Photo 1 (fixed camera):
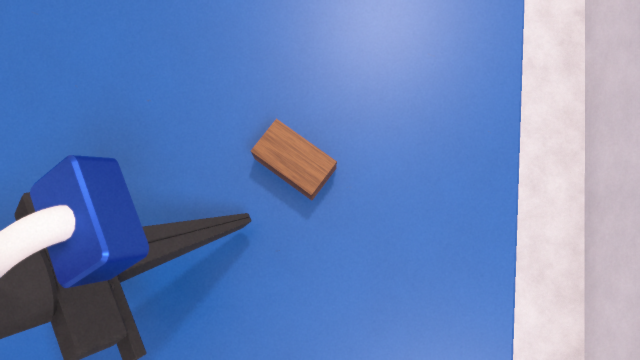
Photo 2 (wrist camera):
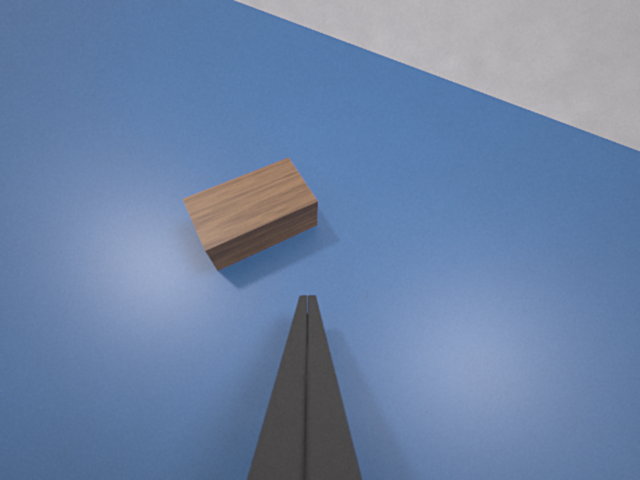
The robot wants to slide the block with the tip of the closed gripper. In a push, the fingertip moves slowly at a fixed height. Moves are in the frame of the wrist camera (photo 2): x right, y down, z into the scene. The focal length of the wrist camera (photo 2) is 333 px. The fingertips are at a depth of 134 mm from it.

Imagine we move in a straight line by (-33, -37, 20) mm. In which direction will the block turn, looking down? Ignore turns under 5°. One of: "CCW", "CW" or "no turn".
CW

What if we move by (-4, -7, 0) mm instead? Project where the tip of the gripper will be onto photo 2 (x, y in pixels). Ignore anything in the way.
(296, 290)
